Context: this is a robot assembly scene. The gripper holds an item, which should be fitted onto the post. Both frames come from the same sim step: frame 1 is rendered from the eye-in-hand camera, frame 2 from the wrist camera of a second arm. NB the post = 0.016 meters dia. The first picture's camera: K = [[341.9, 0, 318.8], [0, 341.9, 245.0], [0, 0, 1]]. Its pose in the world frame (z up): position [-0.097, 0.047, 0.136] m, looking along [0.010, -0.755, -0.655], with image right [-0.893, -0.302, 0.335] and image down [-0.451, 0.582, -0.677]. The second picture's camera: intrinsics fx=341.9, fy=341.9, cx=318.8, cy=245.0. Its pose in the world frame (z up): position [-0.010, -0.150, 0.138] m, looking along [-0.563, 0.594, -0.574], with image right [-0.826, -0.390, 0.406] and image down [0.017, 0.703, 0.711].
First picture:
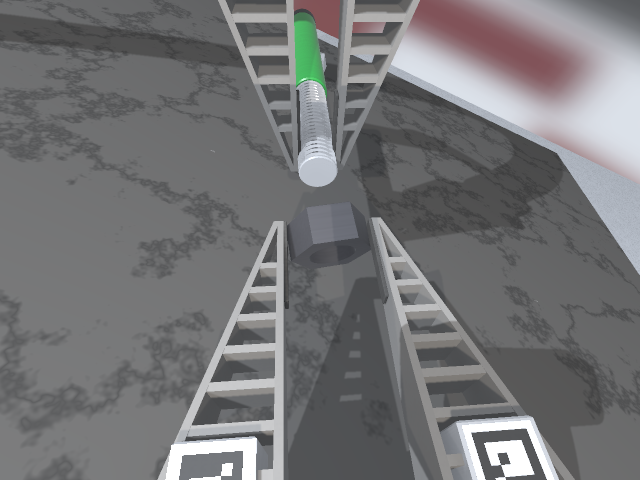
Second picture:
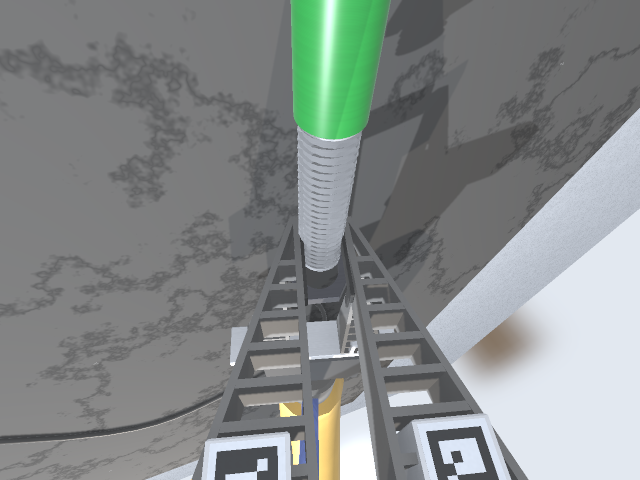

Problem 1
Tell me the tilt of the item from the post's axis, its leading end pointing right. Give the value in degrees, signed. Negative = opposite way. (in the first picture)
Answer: -5

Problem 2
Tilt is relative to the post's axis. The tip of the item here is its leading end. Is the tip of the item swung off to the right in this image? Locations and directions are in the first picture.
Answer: No.

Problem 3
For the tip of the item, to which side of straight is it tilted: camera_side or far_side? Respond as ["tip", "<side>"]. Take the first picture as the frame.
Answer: ["tip", "camera_side"]

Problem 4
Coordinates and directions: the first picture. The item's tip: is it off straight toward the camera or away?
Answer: Toward, by 17°.

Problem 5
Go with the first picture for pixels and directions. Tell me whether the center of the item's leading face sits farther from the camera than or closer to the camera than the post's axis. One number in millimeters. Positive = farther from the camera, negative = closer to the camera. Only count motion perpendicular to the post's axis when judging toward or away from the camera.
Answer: 5

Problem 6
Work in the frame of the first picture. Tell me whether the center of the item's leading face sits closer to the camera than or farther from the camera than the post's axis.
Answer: Farther
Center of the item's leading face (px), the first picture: x=325, y=220
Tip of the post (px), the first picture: x=318, y=172
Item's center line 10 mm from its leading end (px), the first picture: x=330, y=245
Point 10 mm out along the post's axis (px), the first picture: x=320, y=190
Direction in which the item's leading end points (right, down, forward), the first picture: [-0.18, -0.92, 0.36]
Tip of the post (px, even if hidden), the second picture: x=319, y=254
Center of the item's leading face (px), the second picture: x=319, y=269
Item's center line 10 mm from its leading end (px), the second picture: x=320, y=274
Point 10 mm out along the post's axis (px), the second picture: x=318, y=267
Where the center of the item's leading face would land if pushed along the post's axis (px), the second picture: x=321, y=242
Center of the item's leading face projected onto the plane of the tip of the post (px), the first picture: x=321, y=182

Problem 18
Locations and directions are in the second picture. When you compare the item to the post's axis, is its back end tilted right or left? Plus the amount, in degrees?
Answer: 4° right

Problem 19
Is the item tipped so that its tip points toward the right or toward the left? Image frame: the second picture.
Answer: Its tip points toward the left.
